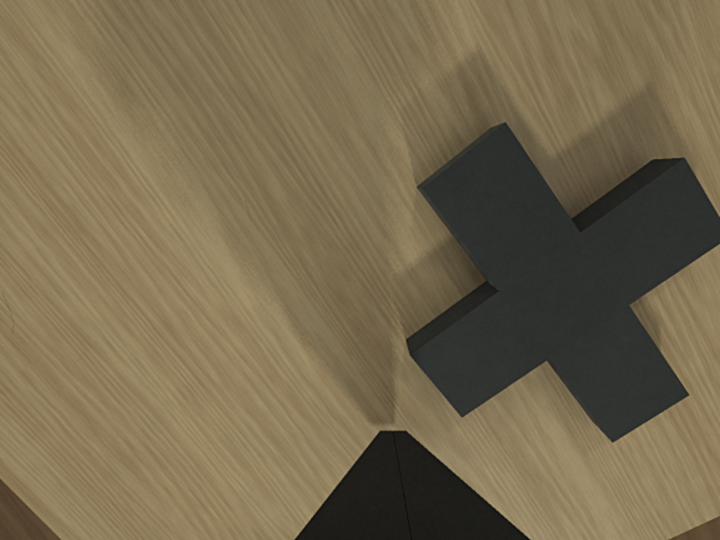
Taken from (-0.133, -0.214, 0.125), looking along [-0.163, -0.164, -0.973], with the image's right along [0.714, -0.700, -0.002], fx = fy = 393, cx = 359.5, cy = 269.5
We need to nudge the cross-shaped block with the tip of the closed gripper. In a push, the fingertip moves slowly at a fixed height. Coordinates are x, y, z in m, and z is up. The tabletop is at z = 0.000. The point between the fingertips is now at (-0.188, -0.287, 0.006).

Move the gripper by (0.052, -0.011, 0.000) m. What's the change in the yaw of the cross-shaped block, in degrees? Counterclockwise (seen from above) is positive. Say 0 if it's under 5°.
17

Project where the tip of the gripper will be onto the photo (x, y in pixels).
(529, 369)

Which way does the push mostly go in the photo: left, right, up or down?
right

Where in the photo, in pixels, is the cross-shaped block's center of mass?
(554, 292)

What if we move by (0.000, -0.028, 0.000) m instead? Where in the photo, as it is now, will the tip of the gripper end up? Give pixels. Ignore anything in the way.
(445, 493)
